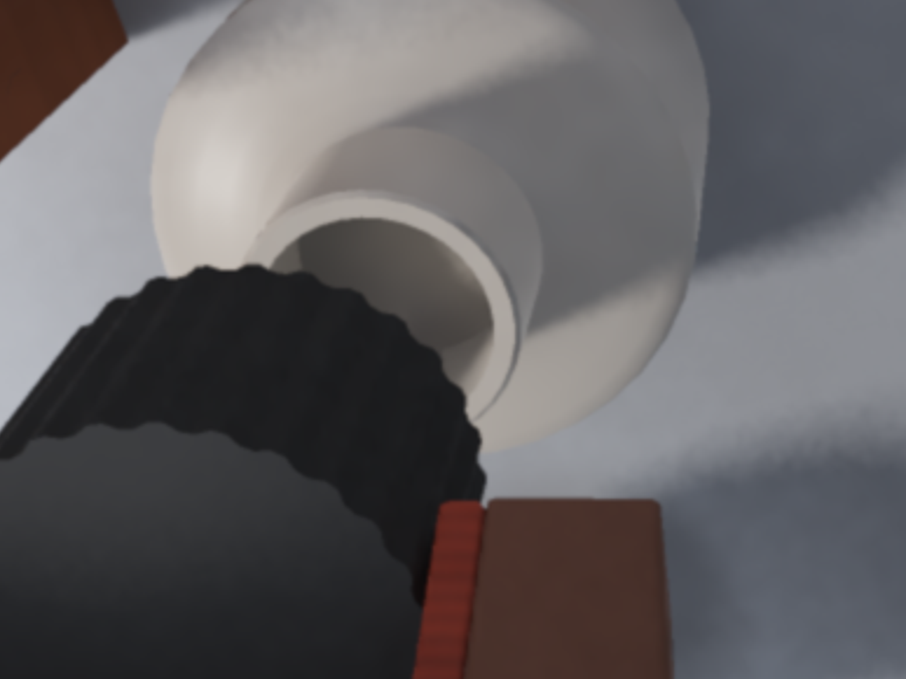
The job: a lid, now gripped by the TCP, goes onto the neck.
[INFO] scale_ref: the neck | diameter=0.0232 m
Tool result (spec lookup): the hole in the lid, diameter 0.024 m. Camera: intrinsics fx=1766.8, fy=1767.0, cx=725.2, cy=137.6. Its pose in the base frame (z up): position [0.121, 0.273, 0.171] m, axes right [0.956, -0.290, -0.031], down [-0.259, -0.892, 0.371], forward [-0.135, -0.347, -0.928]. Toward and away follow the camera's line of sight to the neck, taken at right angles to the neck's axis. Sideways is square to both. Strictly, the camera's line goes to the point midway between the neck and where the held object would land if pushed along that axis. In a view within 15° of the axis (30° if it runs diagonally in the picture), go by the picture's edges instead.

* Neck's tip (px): [375, 326]
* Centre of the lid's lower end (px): [262, 465]
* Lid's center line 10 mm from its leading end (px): [216, 559]
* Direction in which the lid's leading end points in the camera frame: [0.02, -0.37, 0.93]
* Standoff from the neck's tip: 29 mm
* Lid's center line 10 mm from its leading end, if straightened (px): [215, 559]
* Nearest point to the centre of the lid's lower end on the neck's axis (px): [276, 542]
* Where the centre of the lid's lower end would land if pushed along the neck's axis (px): [365, 261]
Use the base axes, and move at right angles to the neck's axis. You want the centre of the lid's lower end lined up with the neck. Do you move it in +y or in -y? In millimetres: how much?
6 mm -y
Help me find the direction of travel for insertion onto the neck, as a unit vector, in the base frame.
[0.00, 0.00, -1.00]
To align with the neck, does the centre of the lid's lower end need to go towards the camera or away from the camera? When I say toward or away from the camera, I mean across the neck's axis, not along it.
Away
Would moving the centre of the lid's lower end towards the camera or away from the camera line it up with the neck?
Away
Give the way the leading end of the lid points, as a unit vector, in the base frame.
[-0.01, 0.00, -1.00]
